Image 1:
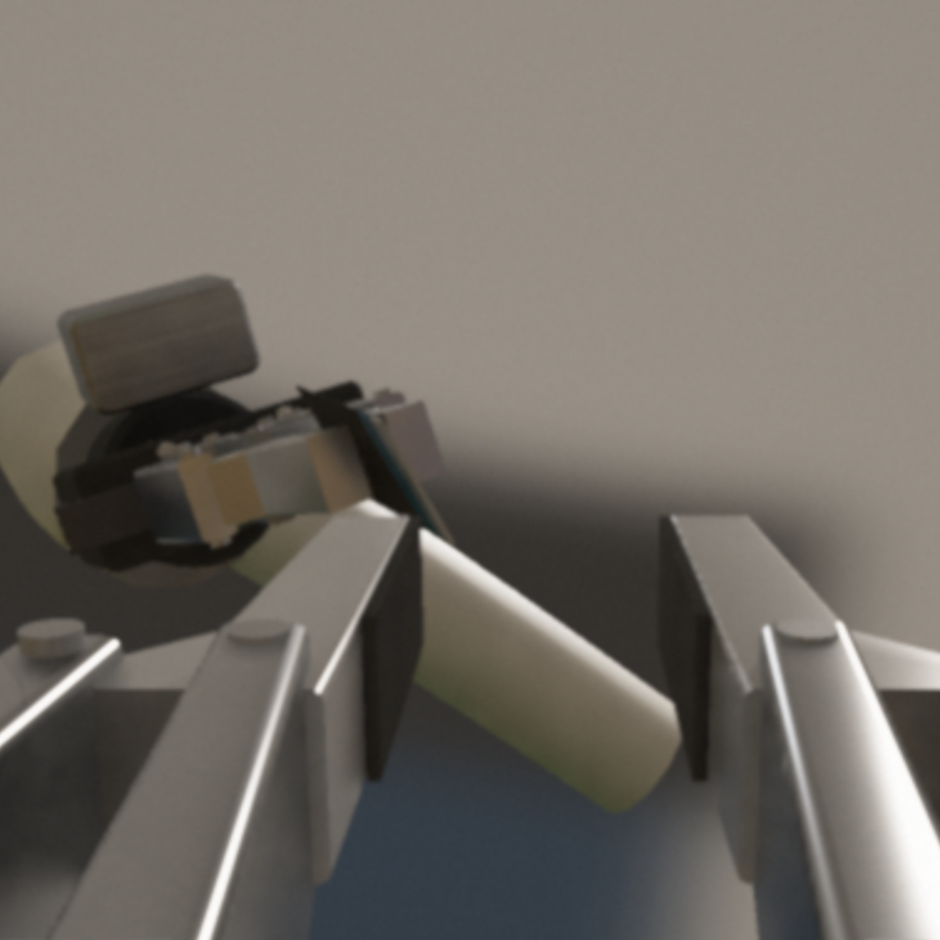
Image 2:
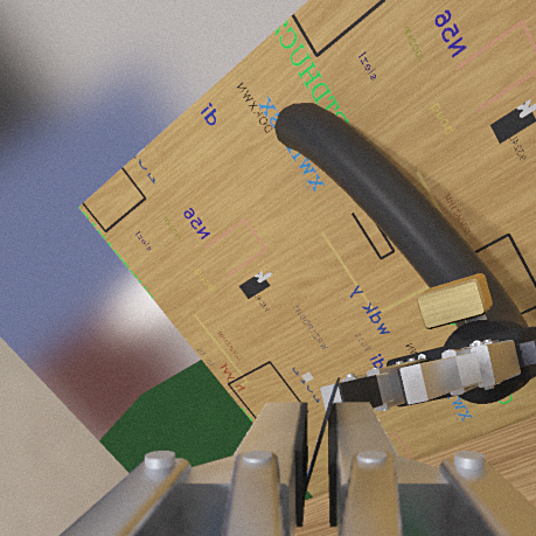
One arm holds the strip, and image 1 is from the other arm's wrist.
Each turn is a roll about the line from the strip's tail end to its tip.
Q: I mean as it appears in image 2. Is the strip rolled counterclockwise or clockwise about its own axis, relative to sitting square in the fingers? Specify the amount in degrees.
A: clockwise, 17 degrees

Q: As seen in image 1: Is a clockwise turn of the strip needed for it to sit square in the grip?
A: yes

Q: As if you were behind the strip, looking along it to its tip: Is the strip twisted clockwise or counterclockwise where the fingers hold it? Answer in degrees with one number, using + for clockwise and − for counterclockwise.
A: 17
